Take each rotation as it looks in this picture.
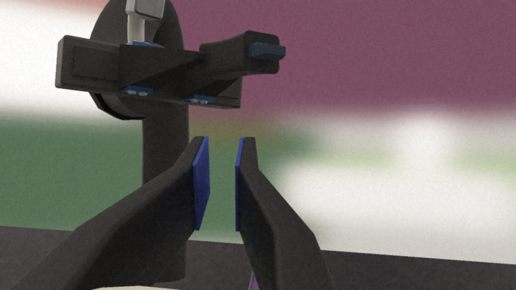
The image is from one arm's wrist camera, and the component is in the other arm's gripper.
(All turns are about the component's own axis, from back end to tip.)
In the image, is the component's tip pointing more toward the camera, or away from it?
toward
